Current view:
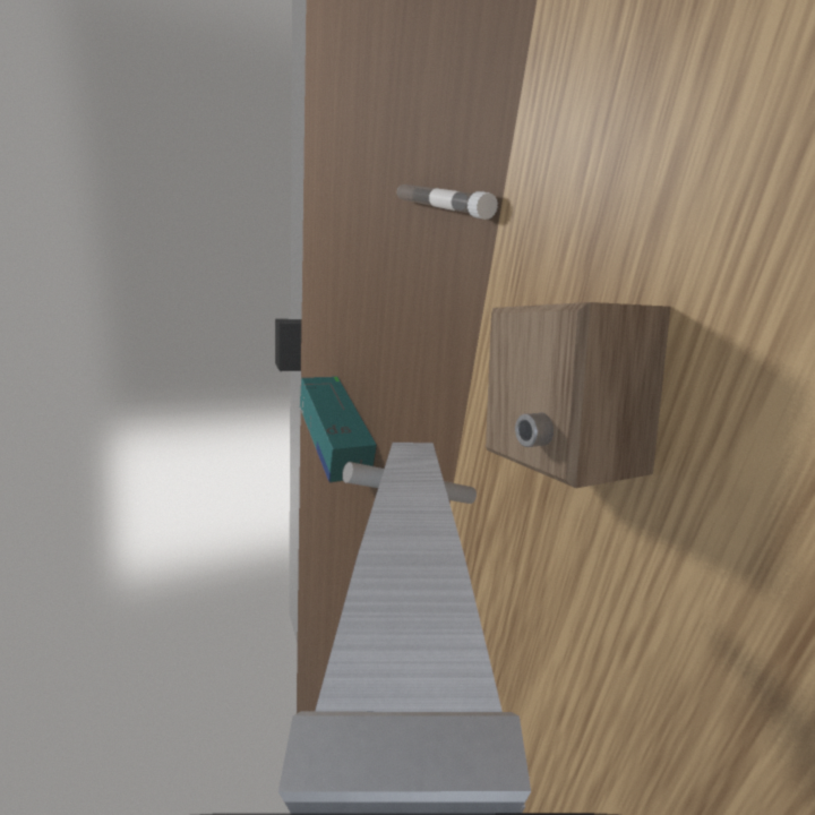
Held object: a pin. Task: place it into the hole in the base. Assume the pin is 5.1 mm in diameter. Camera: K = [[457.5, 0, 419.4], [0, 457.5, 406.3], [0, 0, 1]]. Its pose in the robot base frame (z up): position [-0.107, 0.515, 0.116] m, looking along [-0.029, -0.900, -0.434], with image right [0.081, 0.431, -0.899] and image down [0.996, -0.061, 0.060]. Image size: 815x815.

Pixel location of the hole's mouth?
[524, 430]
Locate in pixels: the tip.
[470, 495]
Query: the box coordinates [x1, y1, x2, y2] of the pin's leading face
[464, 486, 476, 503]
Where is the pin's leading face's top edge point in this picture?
[471, 486]
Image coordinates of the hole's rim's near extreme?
[531, 429]
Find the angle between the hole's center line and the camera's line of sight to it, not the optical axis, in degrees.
52 deg
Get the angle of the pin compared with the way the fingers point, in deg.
73 deg
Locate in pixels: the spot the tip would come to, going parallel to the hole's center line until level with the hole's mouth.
[491, 491]
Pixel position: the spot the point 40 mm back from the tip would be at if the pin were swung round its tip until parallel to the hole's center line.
[339, 517]
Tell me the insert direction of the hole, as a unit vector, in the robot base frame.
[0.00, 0.00, -1.00]
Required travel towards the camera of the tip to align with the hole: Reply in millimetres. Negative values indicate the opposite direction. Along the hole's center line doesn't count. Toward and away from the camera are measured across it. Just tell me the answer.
20.5
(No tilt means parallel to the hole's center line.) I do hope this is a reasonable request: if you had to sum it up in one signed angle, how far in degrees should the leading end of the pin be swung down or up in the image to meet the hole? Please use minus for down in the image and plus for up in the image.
+16°
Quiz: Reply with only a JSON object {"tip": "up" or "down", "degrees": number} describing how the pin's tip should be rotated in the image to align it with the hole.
{"tip": "up", "degrees": 16}
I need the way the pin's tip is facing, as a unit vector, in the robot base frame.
[0.29, -0.17, -0.94]
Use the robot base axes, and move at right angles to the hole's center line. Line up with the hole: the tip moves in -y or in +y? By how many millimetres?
+y, 18.2 mm
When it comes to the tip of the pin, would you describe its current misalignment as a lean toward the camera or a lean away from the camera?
Away
